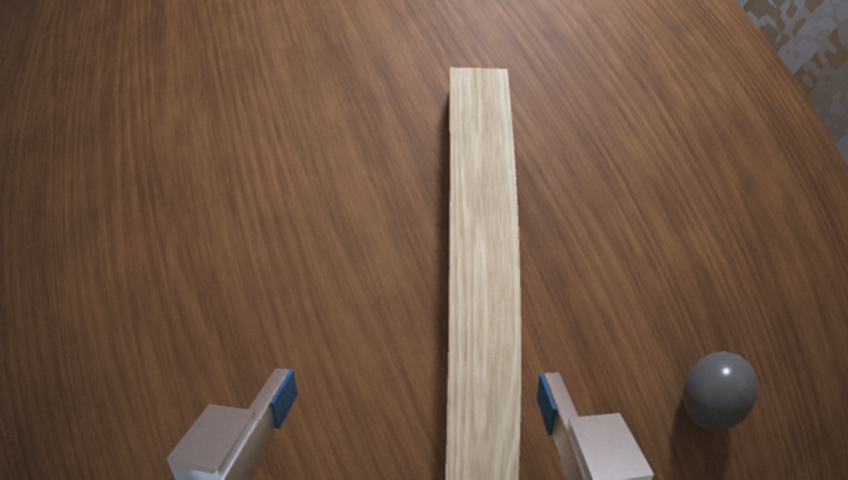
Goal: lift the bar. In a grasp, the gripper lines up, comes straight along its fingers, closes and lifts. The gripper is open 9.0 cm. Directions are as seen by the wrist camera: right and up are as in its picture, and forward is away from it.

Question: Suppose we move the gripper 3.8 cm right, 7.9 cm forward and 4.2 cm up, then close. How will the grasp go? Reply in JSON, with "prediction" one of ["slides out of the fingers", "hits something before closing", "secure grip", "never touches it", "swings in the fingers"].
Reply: {"prediction": "never touches it"}

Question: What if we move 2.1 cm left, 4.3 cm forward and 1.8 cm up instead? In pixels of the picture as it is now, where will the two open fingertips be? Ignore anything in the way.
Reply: (278, 315) and (470, 319)

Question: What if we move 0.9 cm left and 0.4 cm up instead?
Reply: (271, 370) and (513, 376)

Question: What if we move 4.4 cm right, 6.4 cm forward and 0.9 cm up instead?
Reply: (416, 328) and (589, 325)

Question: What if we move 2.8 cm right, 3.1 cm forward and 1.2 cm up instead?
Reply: (377, 336) and (582, 334)
